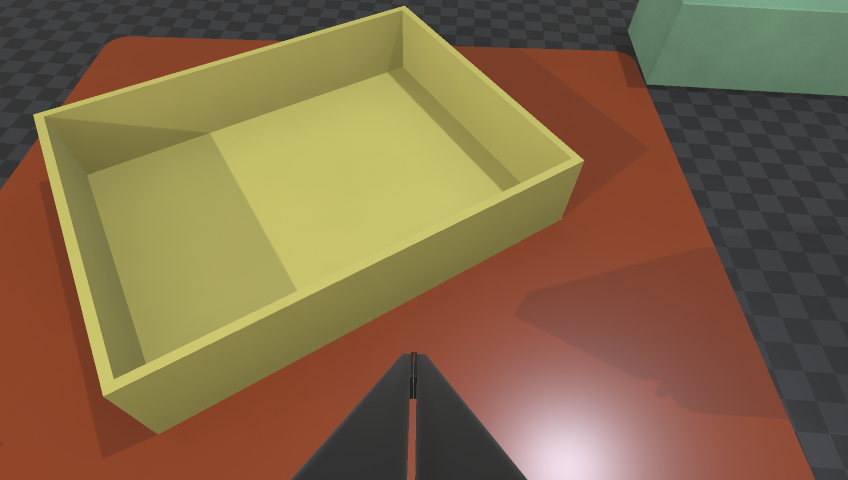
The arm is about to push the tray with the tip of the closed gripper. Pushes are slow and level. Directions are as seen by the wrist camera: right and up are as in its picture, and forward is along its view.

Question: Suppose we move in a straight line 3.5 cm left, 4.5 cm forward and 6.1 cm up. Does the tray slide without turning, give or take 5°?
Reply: Yes
